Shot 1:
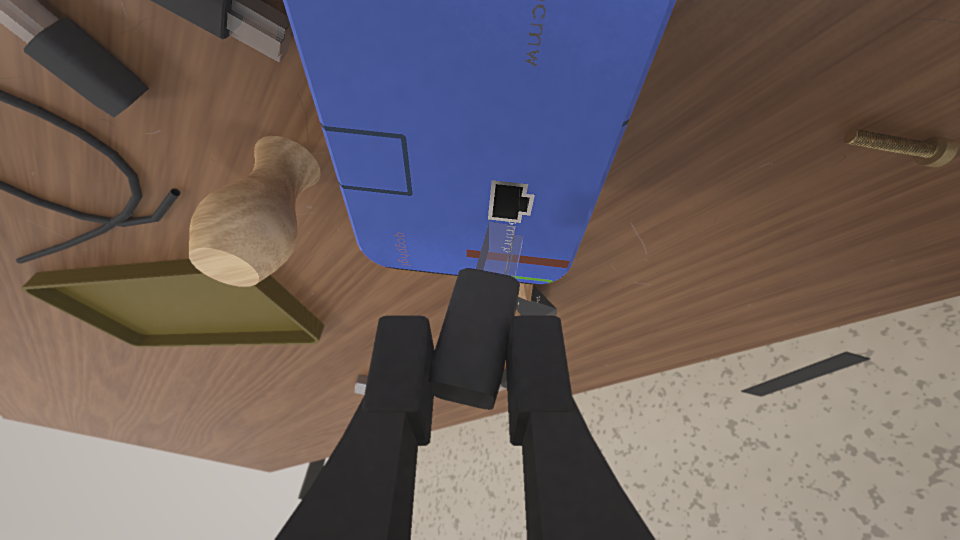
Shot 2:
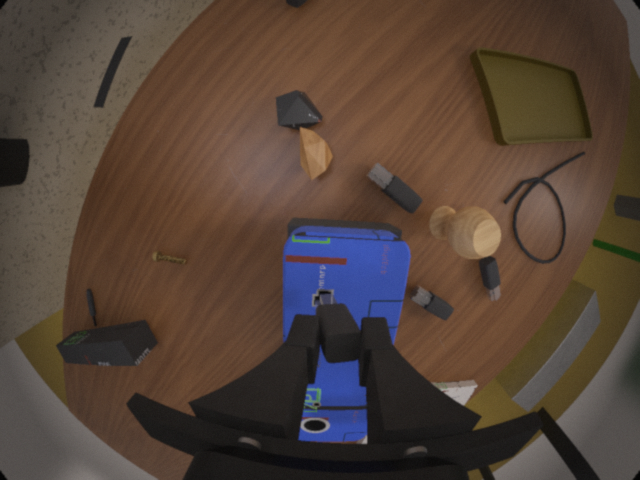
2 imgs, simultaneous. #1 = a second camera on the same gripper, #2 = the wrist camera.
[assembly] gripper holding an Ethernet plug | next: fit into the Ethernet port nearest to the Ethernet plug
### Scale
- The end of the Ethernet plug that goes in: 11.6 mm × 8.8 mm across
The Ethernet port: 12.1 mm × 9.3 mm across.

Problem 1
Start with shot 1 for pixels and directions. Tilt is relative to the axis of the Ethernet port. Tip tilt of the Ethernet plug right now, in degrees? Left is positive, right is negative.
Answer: -7°
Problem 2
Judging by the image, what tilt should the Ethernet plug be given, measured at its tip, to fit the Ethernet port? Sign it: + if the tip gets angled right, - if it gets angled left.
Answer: -7°
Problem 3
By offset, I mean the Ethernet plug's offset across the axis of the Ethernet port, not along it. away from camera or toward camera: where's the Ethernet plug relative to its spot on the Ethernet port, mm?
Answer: away from camera, 2.9 mm
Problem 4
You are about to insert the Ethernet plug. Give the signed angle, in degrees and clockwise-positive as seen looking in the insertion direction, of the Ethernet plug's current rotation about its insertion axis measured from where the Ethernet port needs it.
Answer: -3°
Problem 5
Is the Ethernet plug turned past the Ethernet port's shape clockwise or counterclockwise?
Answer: counterclockwise
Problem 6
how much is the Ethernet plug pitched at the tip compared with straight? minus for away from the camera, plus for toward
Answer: +4°
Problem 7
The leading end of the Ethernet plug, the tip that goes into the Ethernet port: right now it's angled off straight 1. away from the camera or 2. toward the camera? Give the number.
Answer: 2
